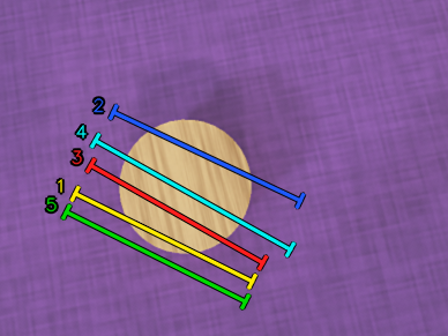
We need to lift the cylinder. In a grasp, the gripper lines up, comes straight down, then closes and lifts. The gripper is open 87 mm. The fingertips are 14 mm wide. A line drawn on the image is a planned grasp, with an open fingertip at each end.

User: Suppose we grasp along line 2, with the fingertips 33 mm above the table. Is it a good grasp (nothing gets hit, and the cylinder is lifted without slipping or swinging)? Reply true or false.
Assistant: true
